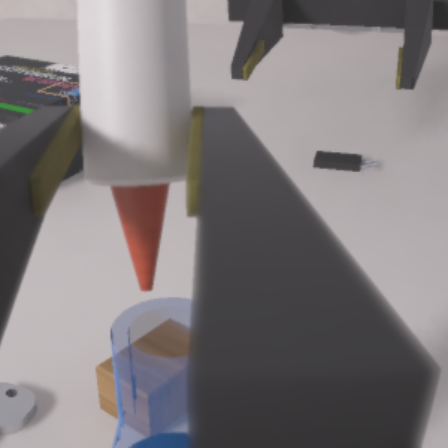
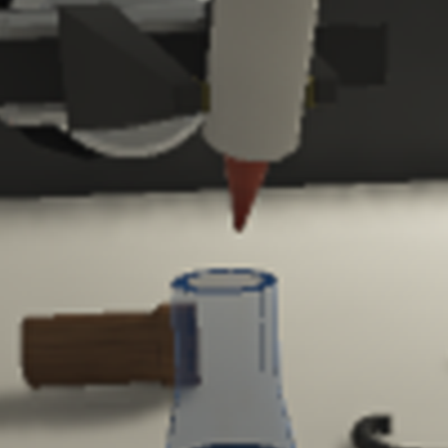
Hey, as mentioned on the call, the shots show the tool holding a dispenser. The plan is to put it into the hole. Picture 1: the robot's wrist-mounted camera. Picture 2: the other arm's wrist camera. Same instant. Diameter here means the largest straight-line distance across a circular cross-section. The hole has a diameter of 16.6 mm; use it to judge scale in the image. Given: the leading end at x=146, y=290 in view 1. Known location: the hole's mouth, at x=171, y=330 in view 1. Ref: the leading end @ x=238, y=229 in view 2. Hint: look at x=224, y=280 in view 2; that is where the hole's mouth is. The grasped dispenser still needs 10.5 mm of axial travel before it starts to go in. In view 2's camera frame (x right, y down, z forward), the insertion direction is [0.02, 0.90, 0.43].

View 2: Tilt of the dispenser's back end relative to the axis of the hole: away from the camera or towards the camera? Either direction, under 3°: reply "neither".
towards
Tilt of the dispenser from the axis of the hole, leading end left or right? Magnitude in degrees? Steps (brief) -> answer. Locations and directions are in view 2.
Leading end at x=238, y=229
30 mm back along its center line: x=254, y=95
If it were straight, that would be at x=234, y=83
The difference has a component of 19.9 px right
At about 4.89 px/mm, that's 19.9 / 4.89 = 4.1 mm
Its back end leans asin(4.1 / 30) = 8° that way, so its leading end points left
So: left, 8°
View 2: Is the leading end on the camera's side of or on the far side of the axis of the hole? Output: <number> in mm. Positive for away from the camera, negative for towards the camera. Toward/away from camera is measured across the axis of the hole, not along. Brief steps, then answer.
View 2: leading end at x=238, y=229, hole at x=224, y=280
View 1: leading end at x=146, y=290, hole at x=171, y=330
Let g be the gap along the axis, d the offset away from view 2's camera, and s the offset to the right in view 2
s ≈ 3.6 mm
In view 2 it looks 10.8 mm out along the axis: 0.97 g + 0.23 d = 10.8
In view 1 it looks 7.6 mm out along the axis: 0.8 g - 0.57 d + 0.2 s = 7.6
Solving: g = 10.5 mm, d = 2.7 mm
So: 2.7
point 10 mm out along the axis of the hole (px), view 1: x=169, y=287
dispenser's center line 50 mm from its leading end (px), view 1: x=132, y=15
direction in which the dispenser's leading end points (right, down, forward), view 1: [0.05, 1.00, -0.04]
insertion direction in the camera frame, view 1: [0.00, 0.96, 0.28]
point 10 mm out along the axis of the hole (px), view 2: x=222, y=234
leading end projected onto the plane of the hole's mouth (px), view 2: x=240, y=277
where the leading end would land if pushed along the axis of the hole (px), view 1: x=148, y=335
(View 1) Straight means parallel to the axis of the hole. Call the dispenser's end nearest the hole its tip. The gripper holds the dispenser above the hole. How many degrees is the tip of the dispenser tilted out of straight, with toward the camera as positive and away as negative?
+19°
